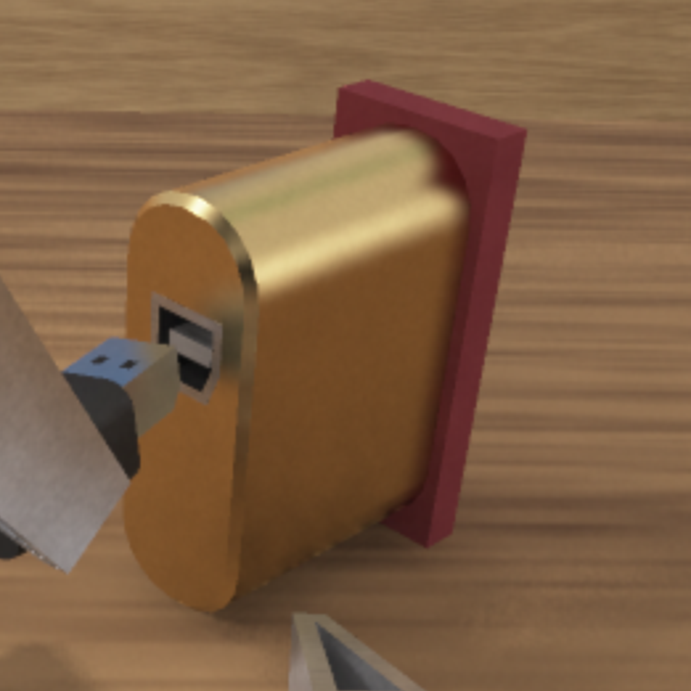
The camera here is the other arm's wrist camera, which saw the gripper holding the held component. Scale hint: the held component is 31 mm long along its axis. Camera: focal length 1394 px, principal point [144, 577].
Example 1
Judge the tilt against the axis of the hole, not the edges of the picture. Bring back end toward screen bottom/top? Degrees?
Toward screen top, 10°
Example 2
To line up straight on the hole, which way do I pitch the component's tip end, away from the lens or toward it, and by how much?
Toward the lens, 13°
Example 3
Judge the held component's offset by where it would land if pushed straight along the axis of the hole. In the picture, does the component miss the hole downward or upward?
It misses downward in the picture.
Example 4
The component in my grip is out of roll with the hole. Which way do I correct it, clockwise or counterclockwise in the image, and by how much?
Clockwise, by 9°.
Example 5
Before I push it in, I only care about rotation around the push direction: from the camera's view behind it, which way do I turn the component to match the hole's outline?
Clockwise
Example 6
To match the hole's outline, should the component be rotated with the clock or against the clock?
with
